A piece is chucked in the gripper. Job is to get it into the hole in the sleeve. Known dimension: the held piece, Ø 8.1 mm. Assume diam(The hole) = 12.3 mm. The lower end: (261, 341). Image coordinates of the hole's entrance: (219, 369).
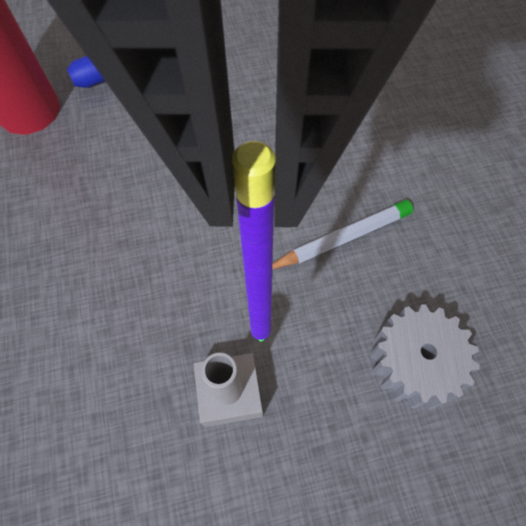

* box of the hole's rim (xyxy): [204, 355, 233, 384]
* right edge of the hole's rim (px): (233, 369)
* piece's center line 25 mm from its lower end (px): (260, 324)
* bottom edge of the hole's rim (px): (218, 384)
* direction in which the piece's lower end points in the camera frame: [0.01, 0.42, 0.91]
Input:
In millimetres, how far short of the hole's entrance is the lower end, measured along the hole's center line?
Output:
Can't tell exactly when looking along the axis: probably 0 to 9 mm. A look from the side would settle it.
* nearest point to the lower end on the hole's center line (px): (217, 367)
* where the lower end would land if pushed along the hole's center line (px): (261, 344)
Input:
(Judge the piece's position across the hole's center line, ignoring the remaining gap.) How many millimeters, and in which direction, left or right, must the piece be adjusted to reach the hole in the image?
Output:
18 mm, left
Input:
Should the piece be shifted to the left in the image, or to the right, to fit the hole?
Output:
It should be shifted to the left.
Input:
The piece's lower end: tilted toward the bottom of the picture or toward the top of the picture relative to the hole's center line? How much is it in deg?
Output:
0.0°
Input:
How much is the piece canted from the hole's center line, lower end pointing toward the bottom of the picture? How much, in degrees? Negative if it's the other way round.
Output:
0.0
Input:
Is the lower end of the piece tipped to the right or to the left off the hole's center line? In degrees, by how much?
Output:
0.0°
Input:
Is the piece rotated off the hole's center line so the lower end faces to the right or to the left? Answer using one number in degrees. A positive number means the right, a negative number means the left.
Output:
0.0
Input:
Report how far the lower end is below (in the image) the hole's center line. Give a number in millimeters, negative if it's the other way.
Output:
-11
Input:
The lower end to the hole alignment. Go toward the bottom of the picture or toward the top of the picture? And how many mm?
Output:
down, 11 mm
